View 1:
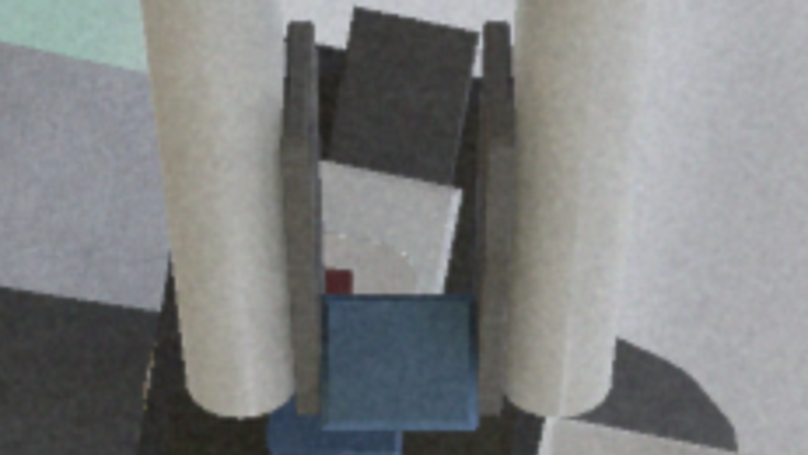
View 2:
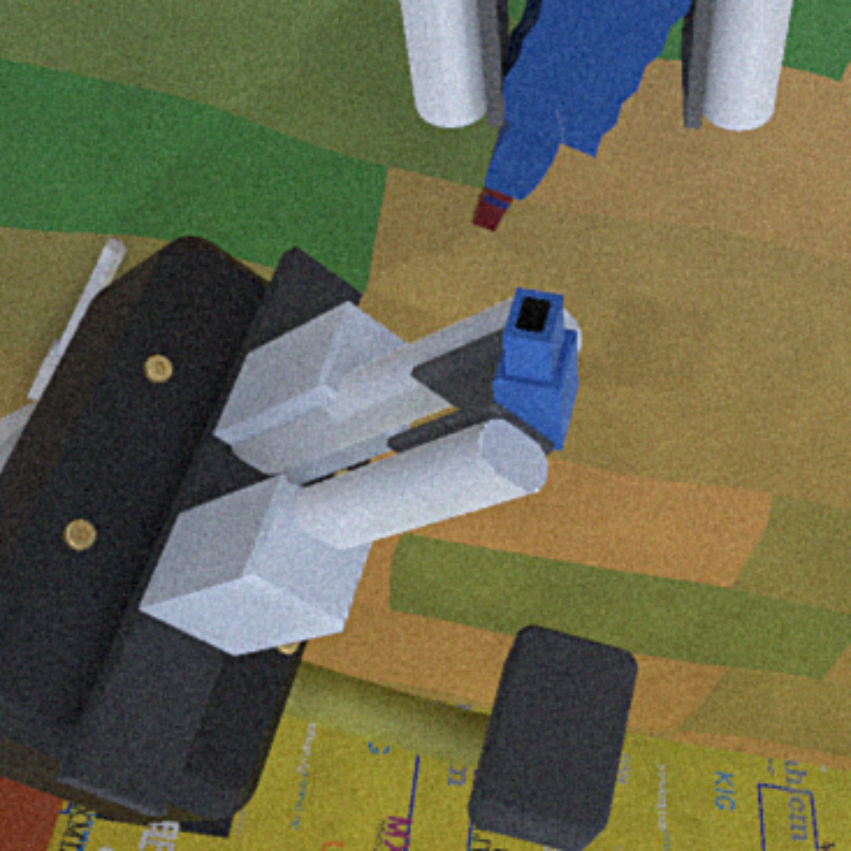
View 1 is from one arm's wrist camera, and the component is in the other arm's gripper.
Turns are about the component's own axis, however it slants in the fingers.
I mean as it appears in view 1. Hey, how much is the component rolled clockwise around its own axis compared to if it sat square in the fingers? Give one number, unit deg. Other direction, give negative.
-10

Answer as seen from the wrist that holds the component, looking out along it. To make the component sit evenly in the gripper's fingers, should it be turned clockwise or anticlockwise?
anticlockwise

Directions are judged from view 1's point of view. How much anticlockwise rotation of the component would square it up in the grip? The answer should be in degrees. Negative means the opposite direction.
-10

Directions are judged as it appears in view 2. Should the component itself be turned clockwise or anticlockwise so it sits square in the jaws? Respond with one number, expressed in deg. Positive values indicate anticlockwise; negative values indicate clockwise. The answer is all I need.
10
